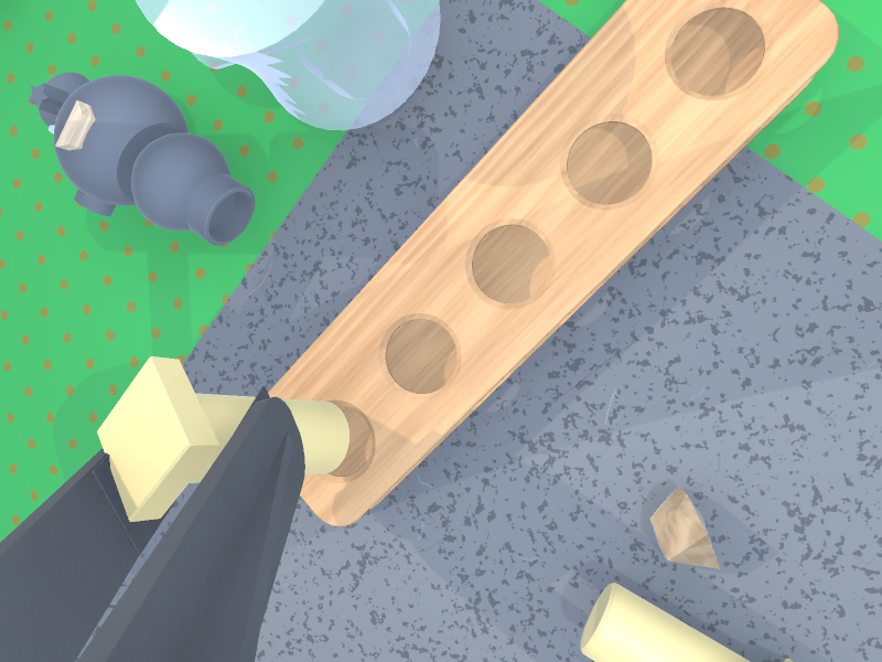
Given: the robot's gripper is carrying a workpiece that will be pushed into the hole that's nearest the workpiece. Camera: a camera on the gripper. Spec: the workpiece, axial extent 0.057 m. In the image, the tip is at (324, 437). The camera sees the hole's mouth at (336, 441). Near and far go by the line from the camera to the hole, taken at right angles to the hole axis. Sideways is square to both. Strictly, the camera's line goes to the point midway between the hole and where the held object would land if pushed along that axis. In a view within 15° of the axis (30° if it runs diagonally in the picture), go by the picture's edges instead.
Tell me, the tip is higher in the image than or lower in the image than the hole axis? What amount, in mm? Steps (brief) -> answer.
Tip at (324, 437), hole at (336, 441)
Gap along the axis ≈ 4.9 mm
Pushed straight in, it lands at (332, 434)
Its miss has a component of 8.8 px up in the image
Scale that way ≈ 3.41 px/mm
Offset = 8.8 / 3.41 = 2.6 mm
So: Higher, 2.6 mm
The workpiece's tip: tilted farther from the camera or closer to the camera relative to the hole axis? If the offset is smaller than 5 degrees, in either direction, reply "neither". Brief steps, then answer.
Tip at (324, 437)
50 mm back along its center line: (166, 437)
If it were straight, that would be at (218, 481)
The difference has a component of 41.6 px farther from the camera
At about 3.91 px/mm, that's 41.6 / 3.91 = 10.6 mm
Its rear end leans asin(10.6 / 50) = 12° that way, so its tip points closer to the camera
So: Closer
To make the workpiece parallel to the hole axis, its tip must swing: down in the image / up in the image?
Up
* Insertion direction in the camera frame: [0.28, -0.03, 0.96]
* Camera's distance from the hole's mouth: 19.0 cm
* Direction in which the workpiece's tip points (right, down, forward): [0.56, 0.14, 0.82]
